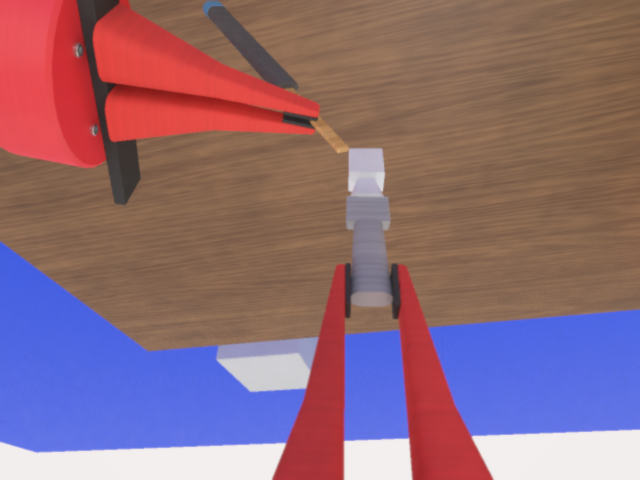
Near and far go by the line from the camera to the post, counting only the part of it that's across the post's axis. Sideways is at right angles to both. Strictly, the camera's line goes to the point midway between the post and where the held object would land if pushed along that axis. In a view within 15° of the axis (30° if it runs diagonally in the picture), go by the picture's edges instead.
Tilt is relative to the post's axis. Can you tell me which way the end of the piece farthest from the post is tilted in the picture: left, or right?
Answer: Left

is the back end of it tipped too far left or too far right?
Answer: left

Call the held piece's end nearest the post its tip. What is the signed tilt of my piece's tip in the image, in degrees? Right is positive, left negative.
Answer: 23.3°

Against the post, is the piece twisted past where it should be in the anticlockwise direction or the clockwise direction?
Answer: anticlockwise

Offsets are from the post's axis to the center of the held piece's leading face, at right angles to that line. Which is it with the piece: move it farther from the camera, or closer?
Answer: Move it closer to the camera, 4.0 mm.

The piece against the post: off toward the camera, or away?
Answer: away

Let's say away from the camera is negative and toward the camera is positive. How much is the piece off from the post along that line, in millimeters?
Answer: -4.0 mm

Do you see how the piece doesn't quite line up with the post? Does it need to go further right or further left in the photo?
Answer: It needs to go further left.

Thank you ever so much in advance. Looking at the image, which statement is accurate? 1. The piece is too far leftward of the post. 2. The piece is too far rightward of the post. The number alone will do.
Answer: 2

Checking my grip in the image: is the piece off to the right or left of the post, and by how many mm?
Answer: Right, 4.3 mm

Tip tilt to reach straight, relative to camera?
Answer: 24.9° toward the camera.

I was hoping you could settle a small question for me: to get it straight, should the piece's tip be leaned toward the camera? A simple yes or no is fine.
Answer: Yes

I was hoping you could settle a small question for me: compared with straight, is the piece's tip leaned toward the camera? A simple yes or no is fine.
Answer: No
